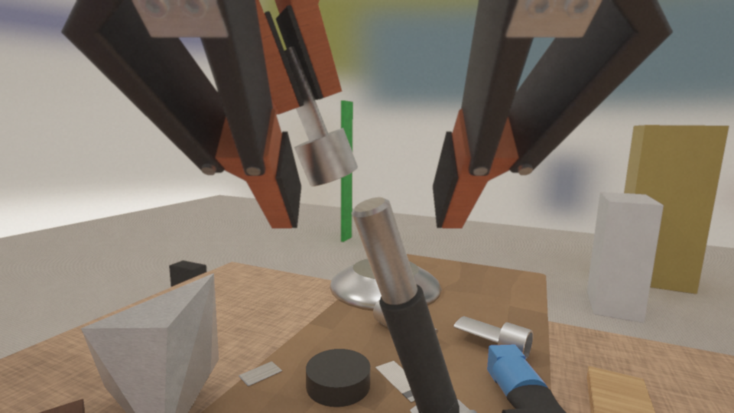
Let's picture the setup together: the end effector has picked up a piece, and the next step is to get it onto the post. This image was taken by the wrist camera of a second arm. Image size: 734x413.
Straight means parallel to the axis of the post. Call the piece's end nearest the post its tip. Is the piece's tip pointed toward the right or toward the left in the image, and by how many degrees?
Toward the right, 2°
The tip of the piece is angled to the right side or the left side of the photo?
It is angled to the right side.
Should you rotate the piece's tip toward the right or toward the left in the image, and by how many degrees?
Toward the left, 2°
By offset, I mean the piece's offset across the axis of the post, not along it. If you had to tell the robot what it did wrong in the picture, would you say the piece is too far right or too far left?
I'd say it's too far left.
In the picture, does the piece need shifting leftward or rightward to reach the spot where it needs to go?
It needs shifting rightward.
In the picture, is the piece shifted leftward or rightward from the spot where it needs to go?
It's shifted leftward.
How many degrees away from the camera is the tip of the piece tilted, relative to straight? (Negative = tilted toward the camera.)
-6°
